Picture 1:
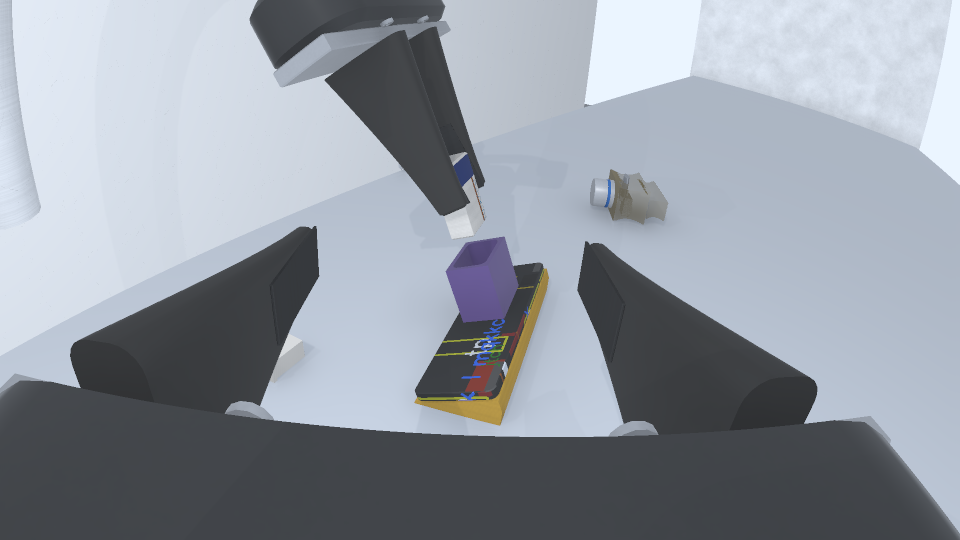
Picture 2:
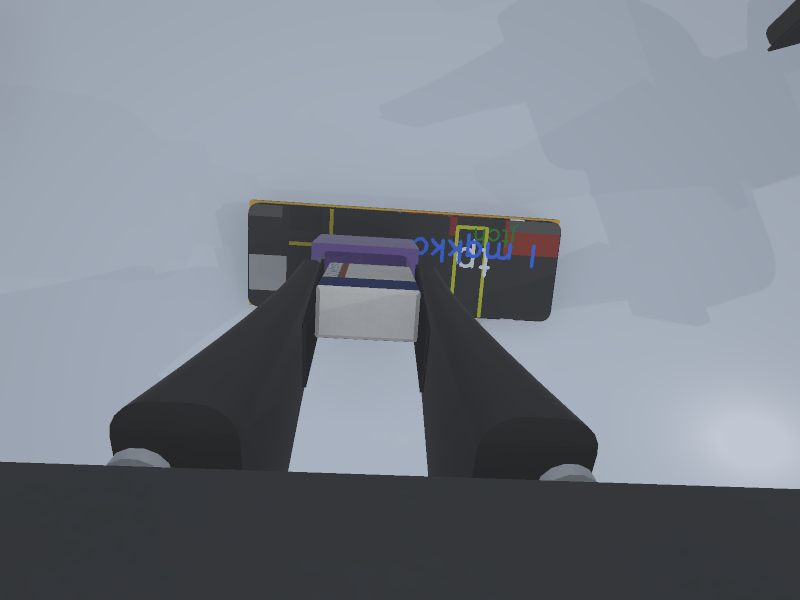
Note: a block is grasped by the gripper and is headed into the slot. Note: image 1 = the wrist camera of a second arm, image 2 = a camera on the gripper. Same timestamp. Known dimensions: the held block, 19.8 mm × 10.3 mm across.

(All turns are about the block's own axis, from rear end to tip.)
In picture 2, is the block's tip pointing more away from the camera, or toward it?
Away
